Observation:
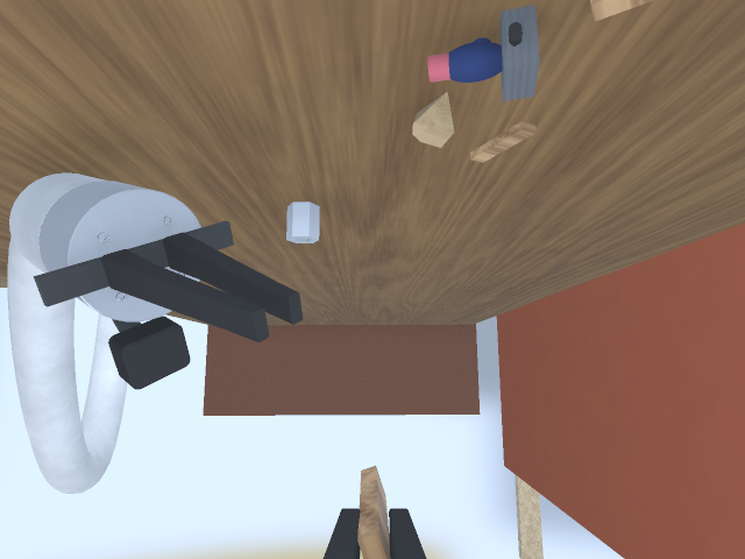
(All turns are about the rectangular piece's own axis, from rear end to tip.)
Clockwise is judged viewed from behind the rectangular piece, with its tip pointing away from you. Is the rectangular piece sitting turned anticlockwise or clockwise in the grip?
Anticlockwise
